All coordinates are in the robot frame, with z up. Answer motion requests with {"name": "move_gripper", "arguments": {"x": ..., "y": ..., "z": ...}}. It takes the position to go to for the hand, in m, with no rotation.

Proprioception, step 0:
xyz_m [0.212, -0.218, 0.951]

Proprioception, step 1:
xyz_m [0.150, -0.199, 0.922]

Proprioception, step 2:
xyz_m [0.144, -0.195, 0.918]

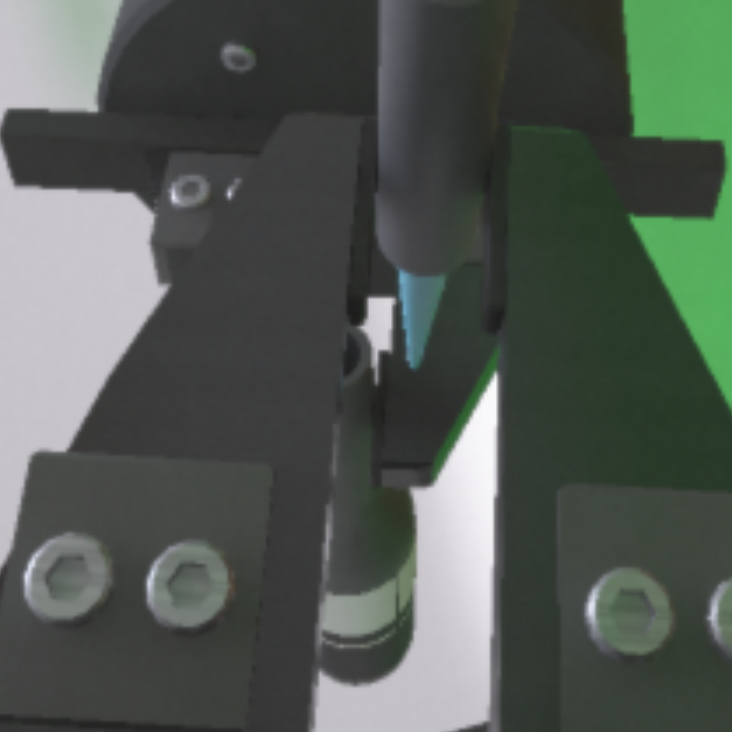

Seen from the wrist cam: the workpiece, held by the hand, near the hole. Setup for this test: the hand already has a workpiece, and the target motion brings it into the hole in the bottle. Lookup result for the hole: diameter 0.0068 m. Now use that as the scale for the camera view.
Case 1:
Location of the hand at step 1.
[0.150, -0.199, 0.922]
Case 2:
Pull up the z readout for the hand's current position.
0.918 m
